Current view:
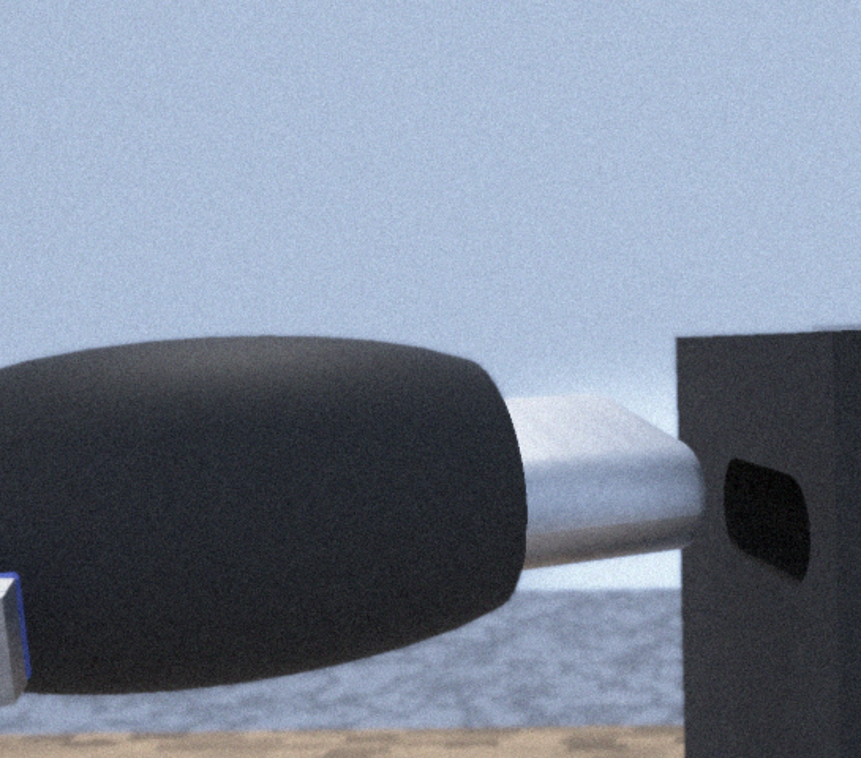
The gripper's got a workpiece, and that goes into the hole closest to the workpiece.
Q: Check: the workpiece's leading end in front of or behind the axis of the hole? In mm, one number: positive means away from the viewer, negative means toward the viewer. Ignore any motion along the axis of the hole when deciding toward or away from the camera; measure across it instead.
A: -3.9
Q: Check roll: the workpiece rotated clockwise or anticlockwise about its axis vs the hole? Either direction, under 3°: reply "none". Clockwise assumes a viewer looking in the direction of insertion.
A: Clockwise
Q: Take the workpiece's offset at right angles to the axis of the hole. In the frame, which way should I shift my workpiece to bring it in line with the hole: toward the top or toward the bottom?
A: bottom
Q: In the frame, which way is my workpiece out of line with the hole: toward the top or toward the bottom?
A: top
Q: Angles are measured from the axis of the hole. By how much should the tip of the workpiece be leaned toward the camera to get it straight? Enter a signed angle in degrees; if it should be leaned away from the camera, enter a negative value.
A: 14.4°
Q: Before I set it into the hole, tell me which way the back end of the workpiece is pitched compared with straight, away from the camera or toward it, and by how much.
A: Toward the camera by 14.4°
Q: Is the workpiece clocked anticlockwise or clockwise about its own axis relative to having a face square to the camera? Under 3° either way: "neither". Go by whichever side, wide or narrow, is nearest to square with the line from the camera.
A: Clockwise
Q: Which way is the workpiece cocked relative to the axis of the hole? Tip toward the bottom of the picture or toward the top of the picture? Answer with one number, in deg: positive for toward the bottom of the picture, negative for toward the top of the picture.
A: -2.6
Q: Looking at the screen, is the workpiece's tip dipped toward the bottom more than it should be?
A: No
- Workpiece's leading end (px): (641, 466)
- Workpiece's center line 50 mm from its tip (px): (159, 511)
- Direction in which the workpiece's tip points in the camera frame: [0.88, -0.05, 0.47]
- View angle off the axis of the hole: 71.5°
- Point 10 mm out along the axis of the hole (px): (680, 522)
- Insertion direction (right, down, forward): [0.97, -0.03, 0.23]
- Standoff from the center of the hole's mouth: 15.1 mm
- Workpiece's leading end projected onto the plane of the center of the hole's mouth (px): (769, 459)
